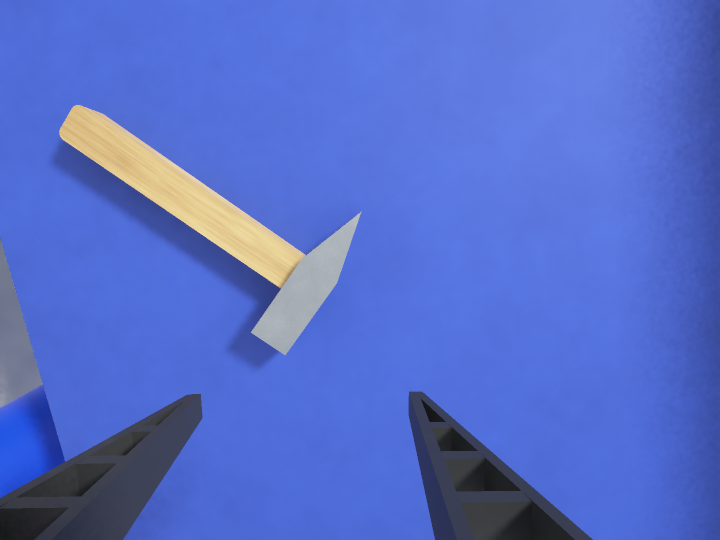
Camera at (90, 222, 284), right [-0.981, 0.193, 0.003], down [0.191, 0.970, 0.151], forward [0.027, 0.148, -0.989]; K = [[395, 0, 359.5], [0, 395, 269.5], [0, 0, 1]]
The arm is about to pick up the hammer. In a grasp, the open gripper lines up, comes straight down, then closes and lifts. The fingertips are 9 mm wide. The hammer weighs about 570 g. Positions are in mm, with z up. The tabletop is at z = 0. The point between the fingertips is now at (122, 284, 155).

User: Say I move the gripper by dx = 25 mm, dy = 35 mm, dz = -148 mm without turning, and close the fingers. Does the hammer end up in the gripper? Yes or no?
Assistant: No
